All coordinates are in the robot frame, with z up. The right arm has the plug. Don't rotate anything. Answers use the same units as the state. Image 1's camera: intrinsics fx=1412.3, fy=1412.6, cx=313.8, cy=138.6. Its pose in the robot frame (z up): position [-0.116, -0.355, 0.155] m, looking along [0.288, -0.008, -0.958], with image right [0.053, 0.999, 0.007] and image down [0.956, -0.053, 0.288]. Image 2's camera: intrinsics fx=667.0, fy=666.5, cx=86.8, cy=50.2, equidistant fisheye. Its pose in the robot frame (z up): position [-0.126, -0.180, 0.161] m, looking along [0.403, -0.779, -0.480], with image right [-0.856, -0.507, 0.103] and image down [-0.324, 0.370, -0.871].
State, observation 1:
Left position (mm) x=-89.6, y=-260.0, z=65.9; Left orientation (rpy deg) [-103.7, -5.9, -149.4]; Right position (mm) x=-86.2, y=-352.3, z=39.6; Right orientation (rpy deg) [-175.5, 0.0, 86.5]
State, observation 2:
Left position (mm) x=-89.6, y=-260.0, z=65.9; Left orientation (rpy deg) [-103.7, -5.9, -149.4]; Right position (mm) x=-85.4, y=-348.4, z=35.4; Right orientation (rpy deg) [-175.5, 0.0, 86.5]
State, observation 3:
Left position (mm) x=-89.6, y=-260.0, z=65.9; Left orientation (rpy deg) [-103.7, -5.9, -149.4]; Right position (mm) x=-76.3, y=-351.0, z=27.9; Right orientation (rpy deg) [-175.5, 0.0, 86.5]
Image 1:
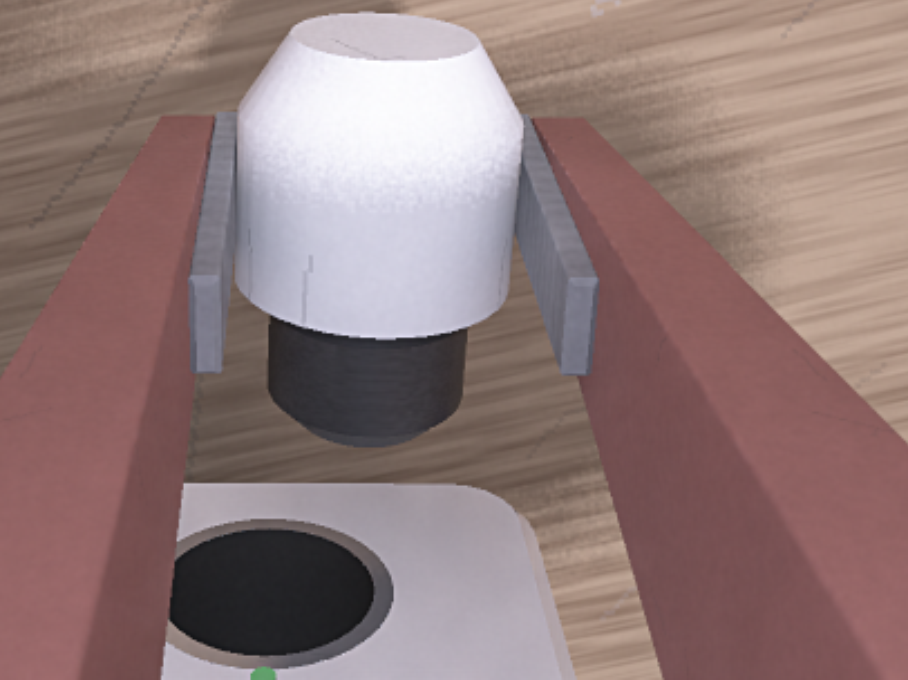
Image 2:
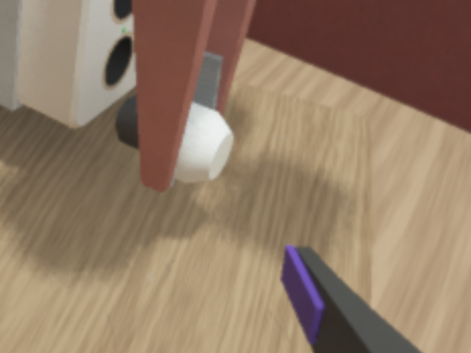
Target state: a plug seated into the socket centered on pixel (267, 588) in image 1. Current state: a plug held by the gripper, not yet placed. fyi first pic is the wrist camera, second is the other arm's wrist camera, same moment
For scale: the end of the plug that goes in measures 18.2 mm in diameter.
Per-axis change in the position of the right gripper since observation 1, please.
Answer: x=9.9, y=1.3, z=-11.7
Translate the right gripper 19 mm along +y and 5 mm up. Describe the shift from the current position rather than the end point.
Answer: x=0.0, y=19.0, z=5.0
